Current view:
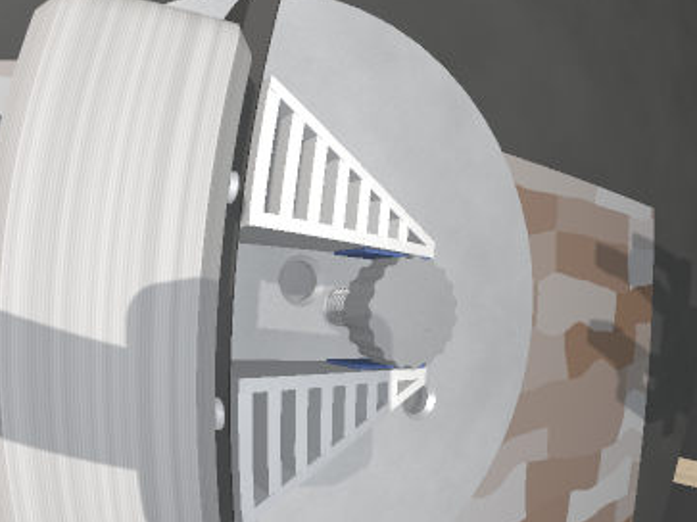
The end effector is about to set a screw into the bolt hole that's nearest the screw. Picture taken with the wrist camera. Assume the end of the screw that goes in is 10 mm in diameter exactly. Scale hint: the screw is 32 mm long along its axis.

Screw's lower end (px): (338, 306)
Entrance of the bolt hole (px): (302, 280)
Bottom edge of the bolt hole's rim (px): (301, 300)
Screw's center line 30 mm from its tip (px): (410, 312)
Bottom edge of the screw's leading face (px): (338, 325)
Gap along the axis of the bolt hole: 8.4 mm
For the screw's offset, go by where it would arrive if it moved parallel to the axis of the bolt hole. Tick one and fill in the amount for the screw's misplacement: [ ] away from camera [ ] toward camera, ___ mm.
Away from camera, 6.7 mm
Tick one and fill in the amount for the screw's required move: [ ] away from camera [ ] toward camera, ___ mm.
Toward camera, 6.7 mm
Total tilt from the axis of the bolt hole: 0°
